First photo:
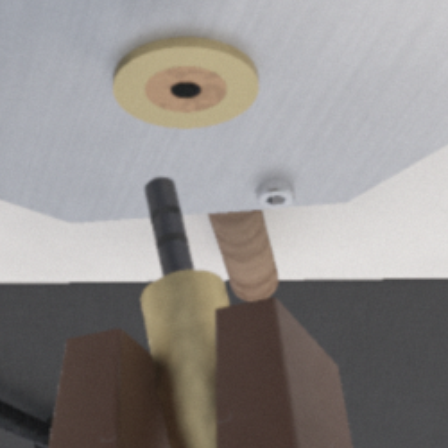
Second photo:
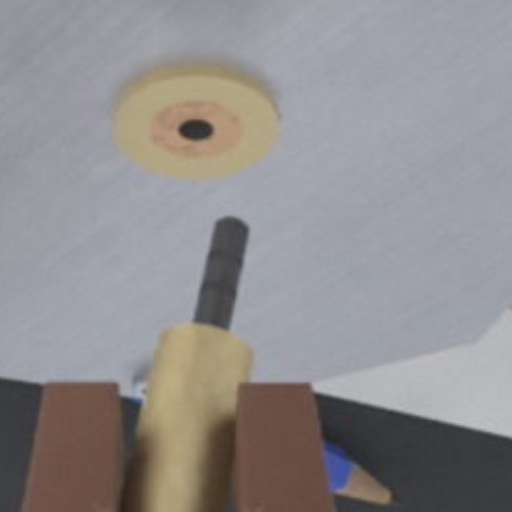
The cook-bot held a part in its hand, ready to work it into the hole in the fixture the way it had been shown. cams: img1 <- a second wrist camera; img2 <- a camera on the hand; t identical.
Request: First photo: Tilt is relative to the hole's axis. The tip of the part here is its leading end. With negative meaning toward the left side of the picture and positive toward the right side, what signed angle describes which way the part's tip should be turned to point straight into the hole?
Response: +10°
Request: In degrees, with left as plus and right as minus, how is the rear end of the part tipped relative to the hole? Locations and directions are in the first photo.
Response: -10°
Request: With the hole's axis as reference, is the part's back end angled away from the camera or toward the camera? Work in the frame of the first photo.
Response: toward
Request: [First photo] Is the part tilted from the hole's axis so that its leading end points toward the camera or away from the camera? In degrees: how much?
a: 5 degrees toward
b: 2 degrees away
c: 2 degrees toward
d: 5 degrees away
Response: d
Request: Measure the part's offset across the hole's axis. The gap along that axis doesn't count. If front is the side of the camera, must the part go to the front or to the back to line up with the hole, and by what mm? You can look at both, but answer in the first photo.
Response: To the front, 2 mm.
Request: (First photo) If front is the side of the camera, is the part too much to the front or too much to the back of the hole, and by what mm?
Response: Too much to the back, 2 mm.
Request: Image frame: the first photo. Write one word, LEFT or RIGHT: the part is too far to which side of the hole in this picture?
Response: LEFT
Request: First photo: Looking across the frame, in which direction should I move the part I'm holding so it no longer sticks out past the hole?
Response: To the right.
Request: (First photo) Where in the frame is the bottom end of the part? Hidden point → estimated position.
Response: (158, 182)
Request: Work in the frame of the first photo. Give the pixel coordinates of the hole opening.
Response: (185, 89)
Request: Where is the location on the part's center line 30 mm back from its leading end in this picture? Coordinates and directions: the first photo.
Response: (214, 438)
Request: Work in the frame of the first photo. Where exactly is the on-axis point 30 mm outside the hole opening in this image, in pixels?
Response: (188, 336)
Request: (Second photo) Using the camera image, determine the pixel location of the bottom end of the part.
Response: (233, 223)
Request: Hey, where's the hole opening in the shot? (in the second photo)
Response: (196, 129)
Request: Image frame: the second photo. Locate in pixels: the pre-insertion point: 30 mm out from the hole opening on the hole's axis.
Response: (199, 400)
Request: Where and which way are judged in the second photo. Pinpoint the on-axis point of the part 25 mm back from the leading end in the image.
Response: (181, 462)
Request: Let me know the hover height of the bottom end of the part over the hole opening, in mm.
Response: 11 mm
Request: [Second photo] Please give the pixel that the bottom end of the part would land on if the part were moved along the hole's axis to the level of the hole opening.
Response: (230, 129)
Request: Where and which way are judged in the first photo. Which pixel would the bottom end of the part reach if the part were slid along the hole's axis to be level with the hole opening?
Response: (159, 97)
